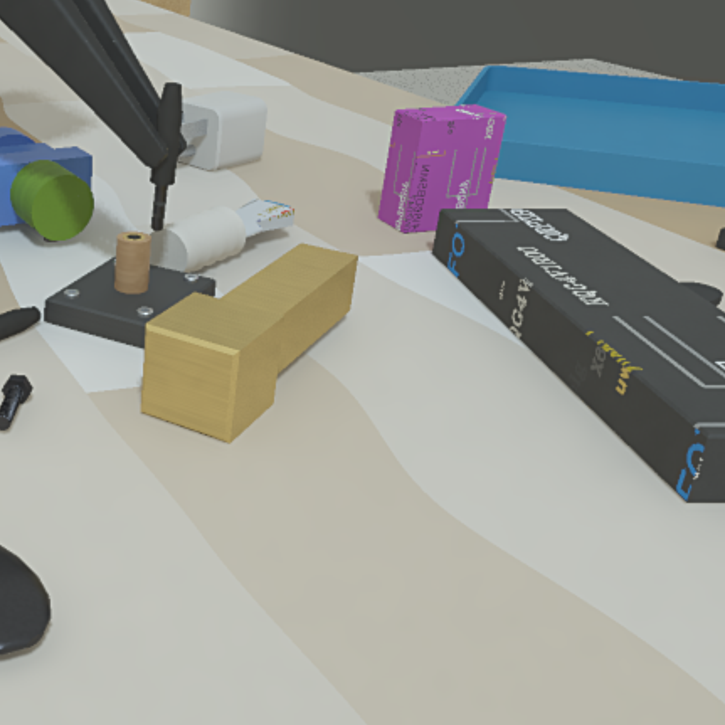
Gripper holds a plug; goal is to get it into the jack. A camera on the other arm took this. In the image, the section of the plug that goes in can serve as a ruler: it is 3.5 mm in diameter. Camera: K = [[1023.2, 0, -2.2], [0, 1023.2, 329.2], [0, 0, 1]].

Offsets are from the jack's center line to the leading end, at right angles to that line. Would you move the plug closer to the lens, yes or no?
Yes
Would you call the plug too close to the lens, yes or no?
No
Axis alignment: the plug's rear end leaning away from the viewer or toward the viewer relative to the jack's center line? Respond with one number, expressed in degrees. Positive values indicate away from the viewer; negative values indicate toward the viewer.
-3
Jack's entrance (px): (134, 237)
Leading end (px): (156, 229)
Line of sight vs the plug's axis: 68°
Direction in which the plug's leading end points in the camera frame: [-0.03, 0.88, 0.47]
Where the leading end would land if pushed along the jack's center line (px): (156, 233)
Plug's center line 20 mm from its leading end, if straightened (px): (161, 159)
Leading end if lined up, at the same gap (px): (134, 232)
